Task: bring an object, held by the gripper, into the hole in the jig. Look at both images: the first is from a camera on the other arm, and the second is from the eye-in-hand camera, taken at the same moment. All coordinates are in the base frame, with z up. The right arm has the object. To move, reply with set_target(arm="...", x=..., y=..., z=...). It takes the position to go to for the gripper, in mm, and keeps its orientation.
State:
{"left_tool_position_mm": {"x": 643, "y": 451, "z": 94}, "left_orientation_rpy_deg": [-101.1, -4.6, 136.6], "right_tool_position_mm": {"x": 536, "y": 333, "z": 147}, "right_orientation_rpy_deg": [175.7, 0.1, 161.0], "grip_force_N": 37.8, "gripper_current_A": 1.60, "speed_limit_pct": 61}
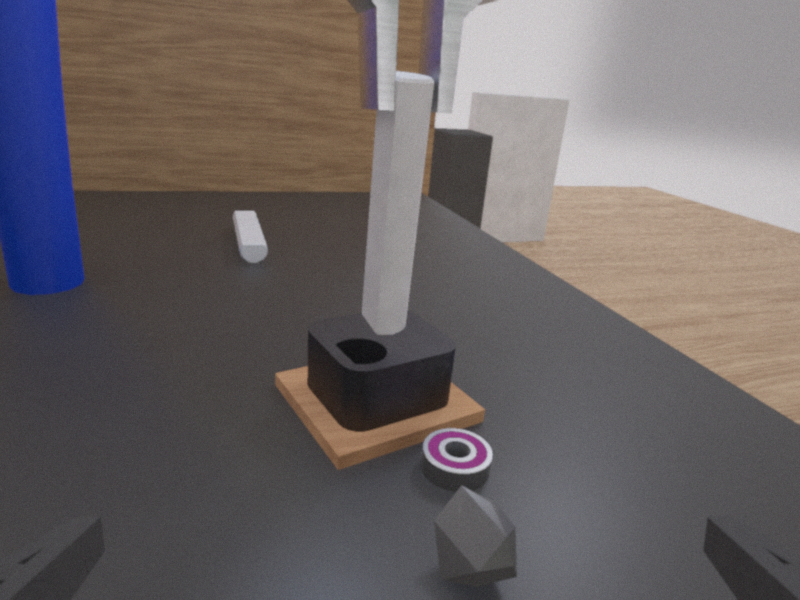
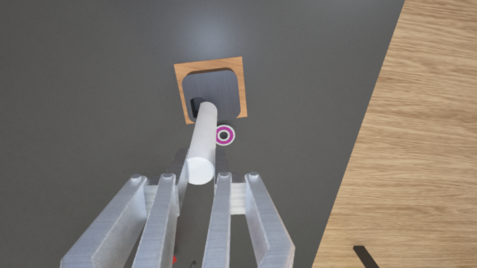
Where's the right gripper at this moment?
{"x": 536, "y": 333, "z": 147}
